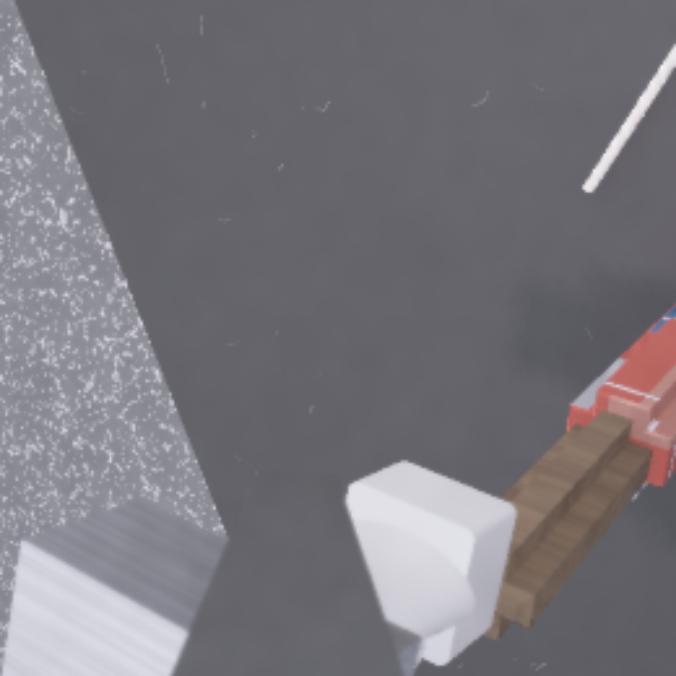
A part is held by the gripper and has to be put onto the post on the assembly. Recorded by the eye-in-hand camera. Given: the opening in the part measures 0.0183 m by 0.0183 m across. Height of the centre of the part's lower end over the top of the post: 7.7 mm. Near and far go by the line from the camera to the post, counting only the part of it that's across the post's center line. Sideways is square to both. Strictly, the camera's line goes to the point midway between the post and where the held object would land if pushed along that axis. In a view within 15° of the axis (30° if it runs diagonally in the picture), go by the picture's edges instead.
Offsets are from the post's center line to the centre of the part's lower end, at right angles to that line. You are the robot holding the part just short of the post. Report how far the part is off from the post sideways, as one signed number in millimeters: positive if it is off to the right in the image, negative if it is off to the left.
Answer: -9.9 mm
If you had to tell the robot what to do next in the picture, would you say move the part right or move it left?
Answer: I'd say move it right.
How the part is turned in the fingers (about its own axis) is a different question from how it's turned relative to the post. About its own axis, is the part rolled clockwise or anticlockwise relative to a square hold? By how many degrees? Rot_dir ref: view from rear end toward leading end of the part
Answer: 0 deg
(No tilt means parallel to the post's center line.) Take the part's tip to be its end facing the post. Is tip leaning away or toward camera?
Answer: away
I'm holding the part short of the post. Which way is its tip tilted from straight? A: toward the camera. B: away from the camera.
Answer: B
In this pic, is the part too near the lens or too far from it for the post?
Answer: Too near
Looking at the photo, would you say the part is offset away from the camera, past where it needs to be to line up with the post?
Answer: No
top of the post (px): (480, 597)
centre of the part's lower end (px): (444, 543)
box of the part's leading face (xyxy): [374, 457, 519, 633]
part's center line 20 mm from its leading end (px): (379, 582)
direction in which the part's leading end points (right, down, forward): [0.53, -0.05, 0.85]
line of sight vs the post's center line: 42 deg
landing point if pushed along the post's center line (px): (466, 521)
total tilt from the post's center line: 12 deg
